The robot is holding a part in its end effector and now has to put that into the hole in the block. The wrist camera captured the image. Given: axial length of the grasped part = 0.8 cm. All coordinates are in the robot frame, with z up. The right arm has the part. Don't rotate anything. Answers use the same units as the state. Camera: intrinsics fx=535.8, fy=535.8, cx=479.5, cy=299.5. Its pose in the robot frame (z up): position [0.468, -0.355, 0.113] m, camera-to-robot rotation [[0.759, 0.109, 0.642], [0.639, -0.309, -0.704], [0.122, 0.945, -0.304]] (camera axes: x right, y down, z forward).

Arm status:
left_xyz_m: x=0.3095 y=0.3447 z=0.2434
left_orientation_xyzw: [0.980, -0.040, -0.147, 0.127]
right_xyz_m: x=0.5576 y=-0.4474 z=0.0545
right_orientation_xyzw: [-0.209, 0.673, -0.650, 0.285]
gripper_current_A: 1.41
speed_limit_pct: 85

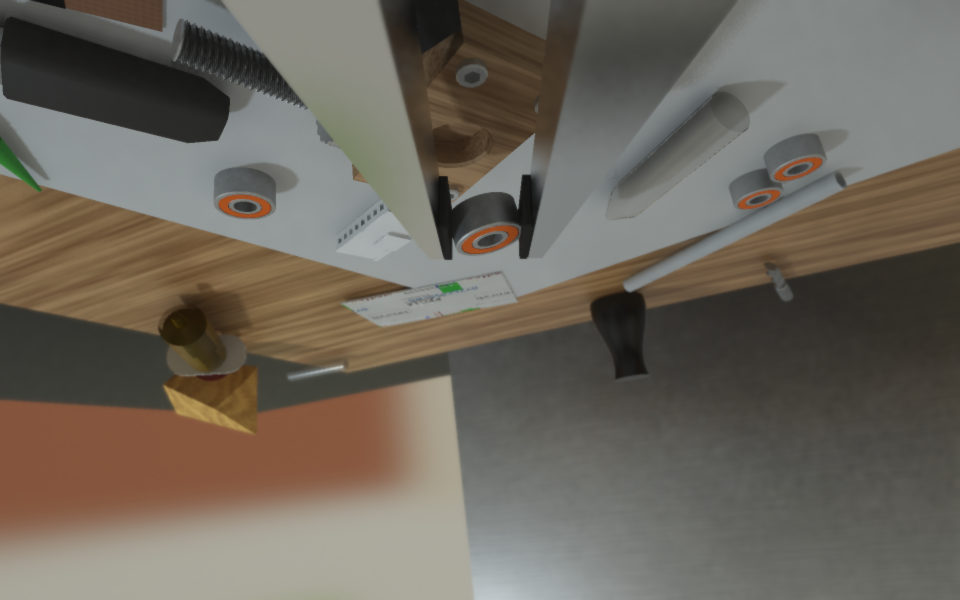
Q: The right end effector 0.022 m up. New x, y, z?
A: x=0.5576 y=-0.4474 z=0.0765

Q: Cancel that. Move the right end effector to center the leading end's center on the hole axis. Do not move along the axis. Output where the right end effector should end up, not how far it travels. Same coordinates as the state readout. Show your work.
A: Now at x=0.5576 y=-0.4474 z=0.0545
Move by x=-0.0030 y=-0.0031 z=0.0000
x: 0.5576 - 0.0030 = 0.5546
y: -0.4474 - 0.0031 = -0.4505
z: 0.0545 + 0.0000 = 0.0545
So: x=0.5546 y=-0.4505 z=0.0545
